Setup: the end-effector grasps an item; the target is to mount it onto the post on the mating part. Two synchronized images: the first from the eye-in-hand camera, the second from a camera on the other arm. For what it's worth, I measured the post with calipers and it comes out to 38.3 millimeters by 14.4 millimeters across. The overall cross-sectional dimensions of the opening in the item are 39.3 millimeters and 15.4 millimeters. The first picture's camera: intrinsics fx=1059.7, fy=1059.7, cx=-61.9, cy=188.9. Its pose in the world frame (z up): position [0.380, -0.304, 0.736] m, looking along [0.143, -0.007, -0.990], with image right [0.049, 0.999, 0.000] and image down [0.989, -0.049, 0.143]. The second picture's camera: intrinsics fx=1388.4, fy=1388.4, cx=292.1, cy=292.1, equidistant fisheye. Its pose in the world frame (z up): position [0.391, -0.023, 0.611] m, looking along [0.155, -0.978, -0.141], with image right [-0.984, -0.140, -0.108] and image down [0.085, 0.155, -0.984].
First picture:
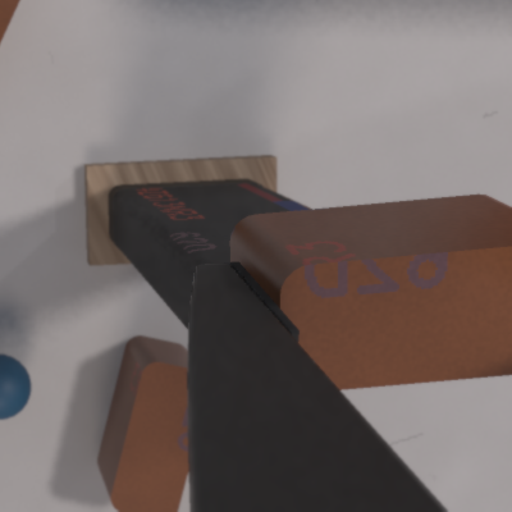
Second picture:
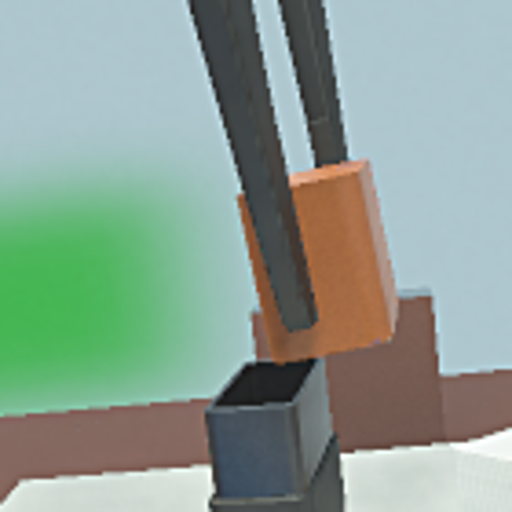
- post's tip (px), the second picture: (268, 381)
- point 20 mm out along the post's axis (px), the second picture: (254, 260)
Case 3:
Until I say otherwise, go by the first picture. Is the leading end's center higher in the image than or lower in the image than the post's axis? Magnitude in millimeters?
13 mm higher
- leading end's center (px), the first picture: (365, 260)
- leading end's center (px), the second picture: (340, 329)
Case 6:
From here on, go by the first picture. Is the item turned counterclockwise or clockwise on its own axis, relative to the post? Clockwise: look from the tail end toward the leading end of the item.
counterclockwise
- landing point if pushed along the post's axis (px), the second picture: (344, 376)
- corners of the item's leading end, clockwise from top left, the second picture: (296, 319), (399, 298), (393, 343), (268, 367)
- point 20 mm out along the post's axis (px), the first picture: (392, 362)
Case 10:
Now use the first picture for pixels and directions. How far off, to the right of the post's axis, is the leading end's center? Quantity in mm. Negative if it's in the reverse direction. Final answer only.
0
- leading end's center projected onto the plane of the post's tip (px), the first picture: (346, 250)
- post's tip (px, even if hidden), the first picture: (341, 325)
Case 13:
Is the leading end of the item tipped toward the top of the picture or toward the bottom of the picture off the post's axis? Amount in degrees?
6° up
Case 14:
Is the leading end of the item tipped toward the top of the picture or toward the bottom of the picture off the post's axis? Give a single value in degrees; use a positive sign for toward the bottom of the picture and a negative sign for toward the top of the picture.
-6
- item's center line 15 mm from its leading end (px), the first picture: (406, 292)
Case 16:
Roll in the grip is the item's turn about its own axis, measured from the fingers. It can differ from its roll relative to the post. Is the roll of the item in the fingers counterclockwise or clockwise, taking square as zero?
counterclockwise
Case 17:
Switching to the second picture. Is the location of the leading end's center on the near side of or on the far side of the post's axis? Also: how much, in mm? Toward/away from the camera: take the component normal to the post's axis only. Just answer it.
3 mm to the near side
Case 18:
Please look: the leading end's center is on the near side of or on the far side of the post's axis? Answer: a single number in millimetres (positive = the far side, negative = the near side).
-3
